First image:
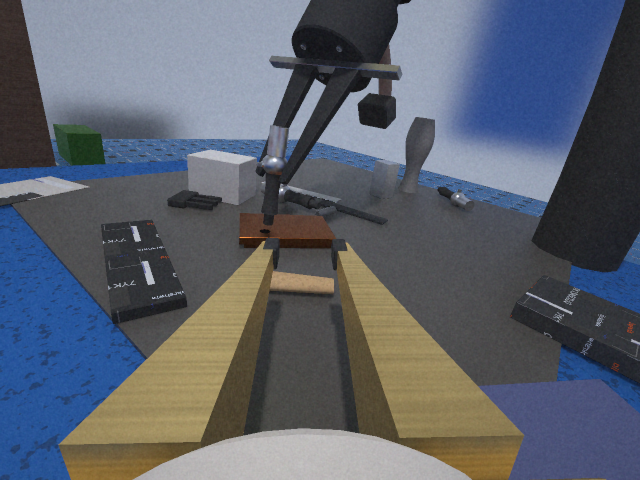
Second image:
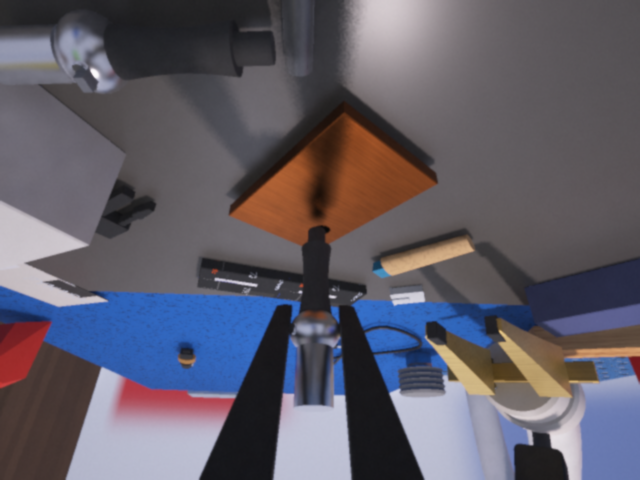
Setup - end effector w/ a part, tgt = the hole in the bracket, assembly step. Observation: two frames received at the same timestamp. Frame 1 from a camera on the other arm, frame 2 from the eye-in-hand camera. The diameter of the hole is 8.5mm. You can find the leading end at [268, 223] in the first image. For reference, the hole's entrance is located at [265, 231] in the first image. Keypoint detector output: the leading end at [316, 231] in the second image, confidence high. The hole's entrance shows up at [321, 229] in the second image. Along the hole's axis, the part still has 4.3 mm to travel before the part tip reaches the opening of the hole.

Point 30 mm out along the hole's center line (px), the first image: [267, 195]
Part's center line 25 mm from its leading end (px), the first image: [271, 194]
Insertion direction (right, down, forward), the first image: [-0.13, 0.91, 0.40]
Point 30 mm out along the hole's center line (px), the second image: [320, 286]
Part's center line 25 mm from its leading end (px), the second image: [315, 278]
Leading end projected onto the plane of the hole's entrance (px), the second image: [316, 223]
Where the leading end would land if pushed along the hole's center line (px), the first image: [267, 228]

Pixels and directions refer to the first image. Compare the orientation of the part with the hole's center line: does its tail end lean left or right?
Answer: Right

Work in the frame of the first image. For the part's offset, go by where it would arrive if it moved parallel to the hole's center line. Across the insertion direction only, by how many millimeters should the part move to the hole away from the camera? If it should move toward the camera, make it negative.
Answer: -5.6 mm

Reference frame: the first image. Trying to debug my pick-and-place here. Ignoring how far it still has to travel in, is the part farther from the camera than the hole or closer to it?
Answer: Farther

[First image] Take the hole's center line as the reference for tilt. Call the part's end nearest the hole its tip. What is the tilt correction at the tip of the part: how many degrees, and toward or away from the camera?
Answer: 2.8° away from the camera

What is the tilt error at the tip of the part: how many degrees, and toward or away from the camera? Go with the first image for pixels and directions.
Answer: 2.8° toward the camera
